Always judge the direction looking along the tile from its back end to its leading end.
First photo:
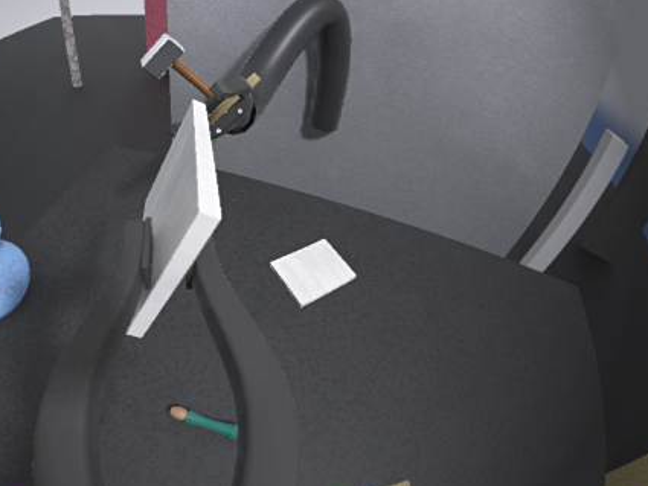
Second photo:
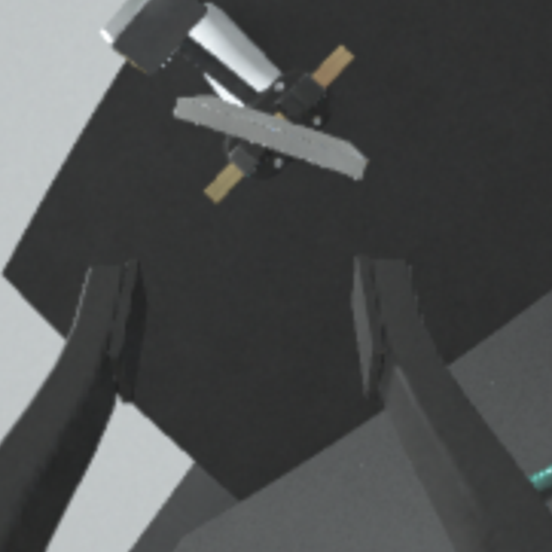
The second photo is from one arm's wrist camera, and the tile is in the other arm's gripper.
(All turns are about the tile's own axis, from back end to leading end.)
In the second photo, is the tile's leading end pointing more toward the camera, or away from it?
toward
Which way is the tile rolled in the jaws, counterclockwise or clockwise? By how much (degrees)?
24° clockwise
